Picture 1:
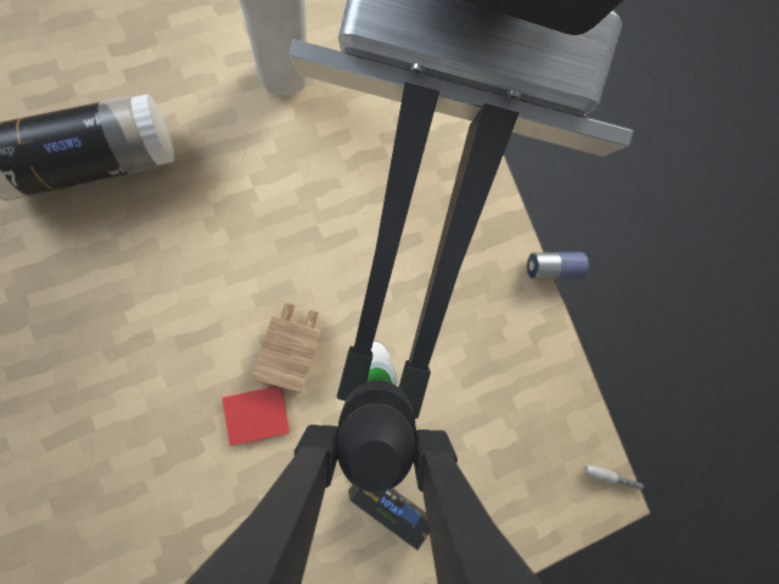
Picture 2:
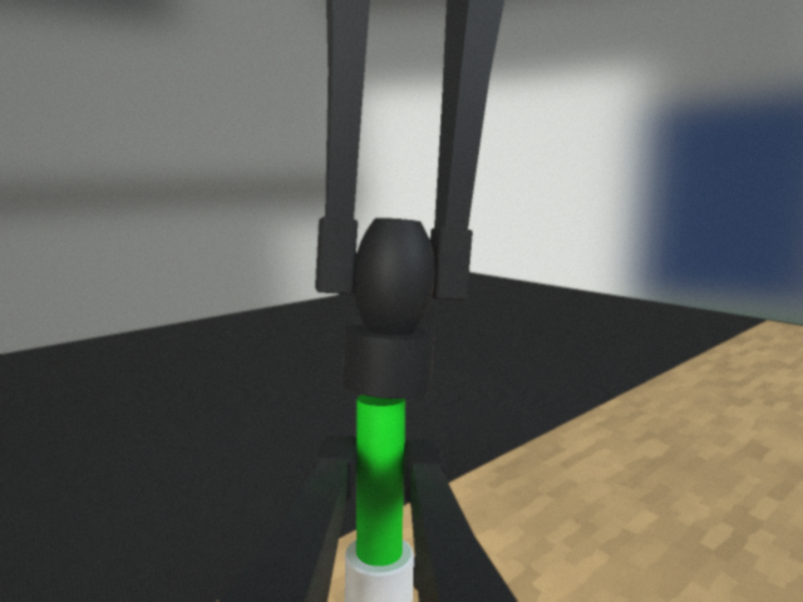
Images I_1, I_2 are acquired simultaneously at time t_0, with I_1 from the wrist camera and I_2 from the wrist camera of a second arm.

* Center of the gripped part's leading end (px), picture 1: (377, 415)
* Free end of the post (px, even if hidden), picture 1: (381, 410)
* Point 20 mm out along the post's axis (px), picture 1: (384, 428)
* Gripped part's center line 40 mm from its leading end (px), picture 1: (375, 457)
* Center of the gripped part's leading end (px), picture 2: (386, 385)
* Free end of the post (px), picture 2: (381, 398)
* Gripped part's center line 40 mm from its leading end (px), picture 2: (396, 242)
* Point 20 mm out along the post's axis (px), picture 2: (382, 327)
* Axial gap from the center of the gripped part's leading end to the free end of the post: 3.6 mm
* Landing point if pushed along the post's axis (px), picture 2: (385, 397)
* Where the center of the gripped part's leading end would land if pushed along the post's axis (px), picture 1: (377, 412)
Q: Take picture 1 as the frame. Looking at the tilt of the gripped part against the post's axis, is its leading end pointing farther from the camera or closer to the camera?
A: Farther
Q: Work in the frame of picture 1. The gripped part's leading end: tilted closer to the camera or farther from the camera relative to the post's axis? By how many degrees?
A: Farther, 1.8°
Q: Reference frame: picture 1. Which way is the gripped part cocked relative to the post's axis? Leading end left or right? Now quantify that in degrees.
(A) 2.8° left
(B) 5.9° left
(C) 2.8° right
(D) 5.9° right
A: C
